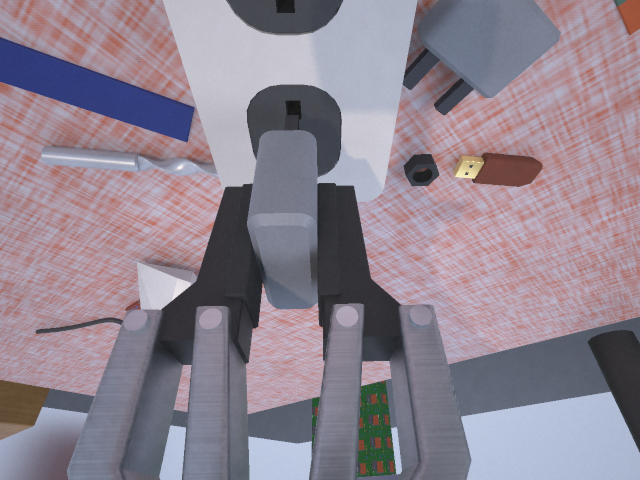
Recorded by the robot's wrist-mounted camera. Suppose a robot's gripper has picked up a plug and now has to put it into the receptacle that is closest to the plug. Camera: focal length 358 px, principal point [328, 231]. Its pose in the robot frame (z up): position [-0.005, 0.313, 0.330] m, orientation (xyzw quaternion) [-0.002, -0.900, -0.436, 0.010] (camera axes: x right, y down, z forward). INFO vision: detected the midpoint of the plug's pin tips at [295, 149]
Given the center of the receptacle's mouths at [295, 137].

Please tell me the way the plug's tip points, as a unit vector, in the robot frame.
[0.00, 0.00, -1.00]
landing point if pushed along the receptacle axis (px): [295, 137]

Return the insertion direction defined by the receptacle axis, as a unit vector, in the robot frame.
[0.00, 0.00, -1.00]
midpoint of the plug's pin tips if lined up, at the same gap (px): [295, 150]
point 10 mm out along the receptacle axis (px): [294, 155]

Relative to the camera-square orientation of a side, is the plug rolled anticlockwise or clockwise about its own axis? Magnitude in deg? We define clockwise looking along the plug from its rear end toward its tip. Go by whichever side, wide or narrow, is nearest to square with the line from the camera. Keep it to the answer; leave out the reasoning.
anticlockwise, 6.3°
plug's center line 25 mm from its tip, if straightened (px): [292, 203]
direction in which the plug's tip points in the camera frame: [-0.02, -0.79, 0.62]
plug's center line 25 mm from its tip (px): [292, 203]
